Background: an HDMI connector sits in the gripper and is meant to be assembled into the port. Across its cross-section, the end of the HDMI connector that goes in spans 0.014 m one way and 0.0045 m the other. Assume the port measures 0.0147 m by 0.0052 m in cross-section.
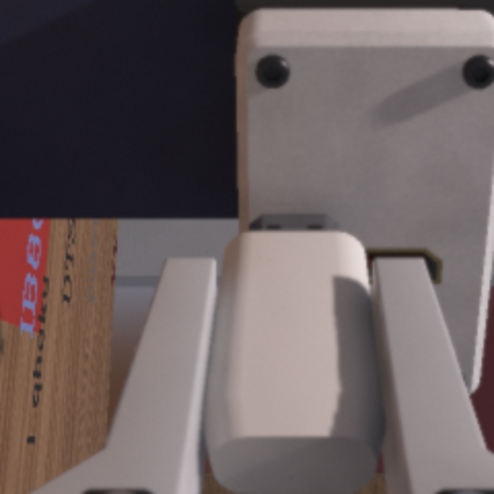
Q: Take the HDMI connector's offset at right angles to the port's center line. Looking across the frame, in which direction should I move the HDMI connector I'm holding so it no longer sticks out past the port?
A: To the right.
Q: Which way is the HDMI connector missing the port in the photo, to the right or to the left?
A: It's missing it to the left.
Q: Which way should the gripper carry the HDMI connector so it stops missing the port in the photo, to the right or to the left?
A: It should carry it to the right.
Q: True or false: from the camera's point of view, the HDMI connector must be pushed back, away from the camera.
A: True
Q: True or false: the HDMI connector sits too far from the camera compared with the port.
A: False
